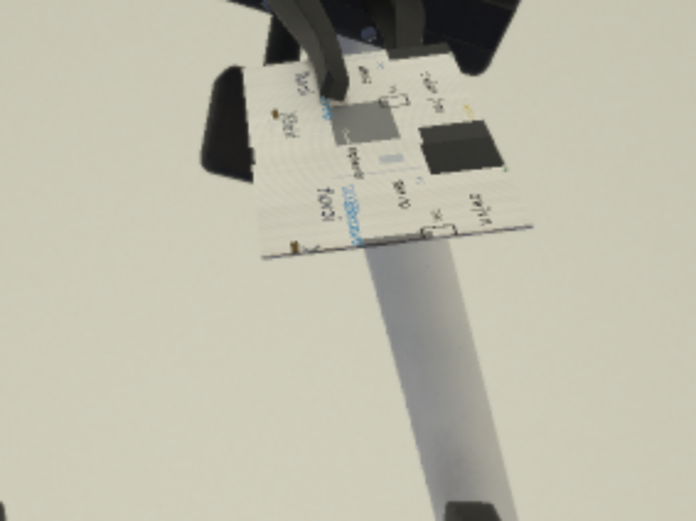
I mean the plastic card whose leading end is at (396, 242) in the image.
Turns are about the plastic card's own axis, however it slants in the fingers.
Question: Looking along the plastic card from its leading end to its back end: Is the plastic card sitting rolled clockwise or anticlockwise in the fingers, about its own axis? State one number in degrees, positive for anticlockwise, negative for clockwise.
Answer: 22.0
